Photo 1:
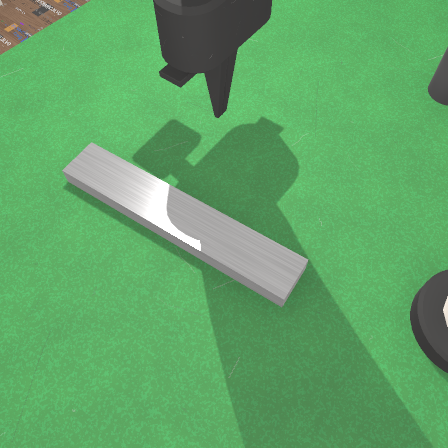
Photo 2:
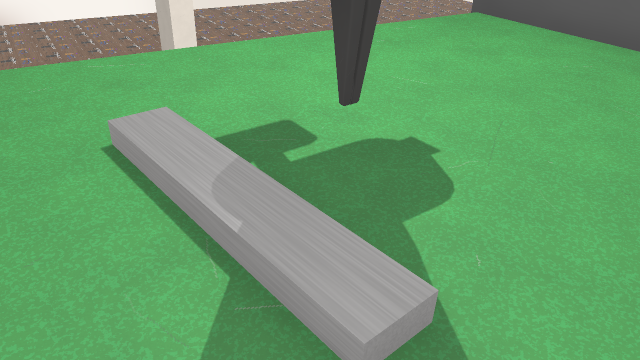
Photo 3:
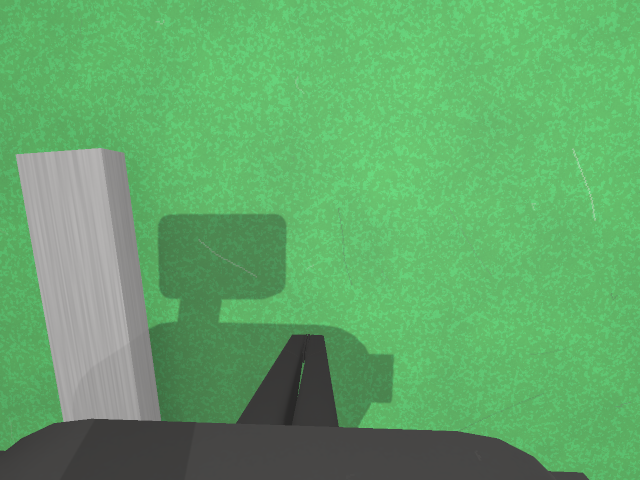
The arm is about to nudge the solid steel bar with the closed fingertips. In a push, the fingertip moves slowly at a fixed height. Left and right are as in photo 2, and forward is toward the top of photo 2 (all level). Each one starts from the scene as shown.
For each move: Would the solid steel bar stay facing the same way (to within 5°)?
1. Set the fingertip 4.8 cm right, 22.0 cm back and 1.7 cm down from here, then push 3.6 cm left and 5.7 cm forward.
Yes.
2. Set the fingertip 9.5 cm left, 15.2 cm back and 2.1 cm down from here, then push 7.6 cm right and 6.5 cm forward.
No.
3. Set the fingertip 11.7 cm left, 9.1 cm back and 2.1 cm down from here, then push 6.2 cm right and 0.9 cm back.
Yes.
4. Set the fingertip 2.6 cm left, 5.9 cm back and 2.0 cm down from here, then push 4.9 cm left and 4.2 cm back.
Yes.
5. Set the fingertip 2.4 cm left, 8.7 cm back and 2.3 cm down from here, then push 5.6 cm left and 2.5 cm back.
No.
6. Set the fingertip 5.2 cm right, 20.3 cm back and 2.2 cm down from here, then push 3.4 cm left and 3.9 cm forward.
Yes.
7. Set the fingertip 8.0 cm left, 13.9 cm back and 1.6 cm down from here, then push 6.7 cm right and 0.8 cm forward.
No.
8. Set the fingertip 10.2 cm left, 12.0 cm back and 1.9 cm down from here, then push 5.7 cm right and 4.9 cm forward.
No.
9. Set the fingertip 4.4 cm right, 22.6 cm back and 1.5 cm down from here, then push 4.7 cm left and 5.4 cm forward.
Yes.
